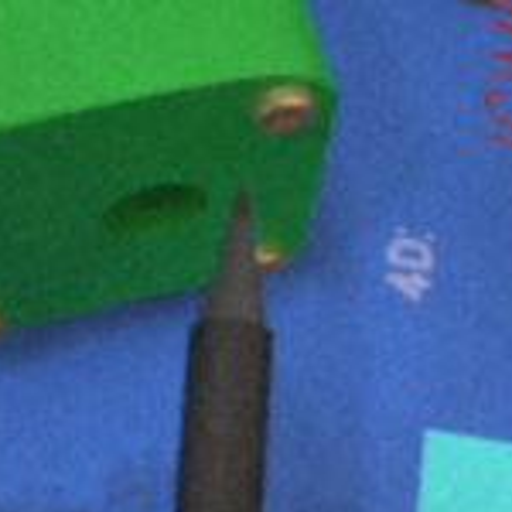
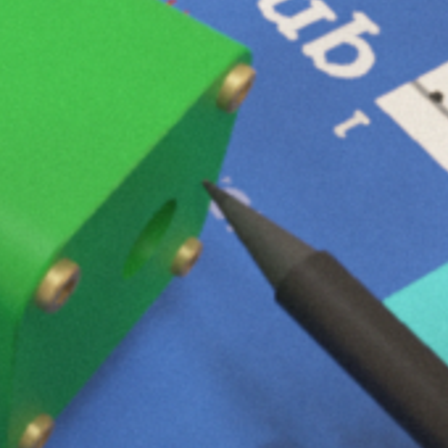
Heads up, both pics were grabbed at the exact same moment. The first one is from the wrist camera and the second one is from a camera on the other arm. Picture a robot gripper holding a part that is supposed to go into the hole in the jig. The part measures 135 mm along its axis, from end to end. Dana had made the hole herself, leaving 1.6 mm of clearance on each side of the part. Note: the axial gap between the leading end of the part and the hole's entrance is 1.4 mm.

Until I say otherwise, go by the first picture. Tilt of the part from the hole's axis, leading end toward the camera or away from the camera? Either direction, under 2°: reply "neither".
Away
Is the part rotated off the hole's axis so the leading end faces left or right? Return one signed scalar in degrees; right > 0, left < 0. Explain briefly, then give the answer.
Leading end at (242,190)
20 mm back along its center line: (228,371)
If it were straight, that would be at (292,370)
The difference has a component of 62.6 px left
At about 10.81 px/mm, that's 62.6 / 10.81 = 5.8 mm
Its back end leans asin(5.8 / 20) = 17° that way, so its leading end points right
Answer: 17
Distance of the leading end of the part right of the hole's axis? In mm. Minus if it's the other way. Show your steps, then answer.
Leading end at (242,190), hole at (155,211)
Gap along the axis ≈ 1.4 mm
Pushed straight in, it lands at (238,178)
Its miss has a component of 89.4 px right
Scale that way ≈ 10.13 px/mm
Offset = 89.4 / 10.13 = 8.8 mm
Answer: 8.8
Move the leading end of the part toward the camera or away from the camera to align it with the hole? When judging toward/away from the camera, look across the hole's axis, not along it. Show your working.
The first picture: leading end at (242,190), hole at (155,211)
The second picture: leading end at (204,181), hole at (149,239)
Let g be the gap along the axis, d the offset away from the first picture's camera, and s the offset to the right in the first picture
s ≈ 8.8 mm
In the first picture it looks -0.1 mm out along the axis: 0.89 g + 0.46 d - 0.02 s = -0.1
In the second picture it looks -9.1 mm across the axis (down is positive): 0.44 d - 0.9 s = -9.1
Solving: g = 1.5 mm, d = -2.7 mm
Answer: Away
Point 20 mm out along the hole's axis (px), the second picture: (301,334)
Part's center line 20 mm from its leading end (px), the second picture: (326,300)
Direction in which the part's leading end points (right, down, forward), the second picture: [-0.55, -0.65, 0.53]
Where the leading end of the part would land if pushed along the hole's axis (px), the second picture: (194,175)
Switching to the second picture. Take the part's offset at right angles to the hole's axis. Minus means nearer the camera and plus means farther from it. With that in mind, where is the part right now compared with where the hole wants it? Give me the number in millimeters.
+1.8 mm
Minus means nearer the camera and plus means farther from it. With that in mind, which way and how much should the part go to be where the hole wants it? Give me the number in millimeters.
-1.8 mm
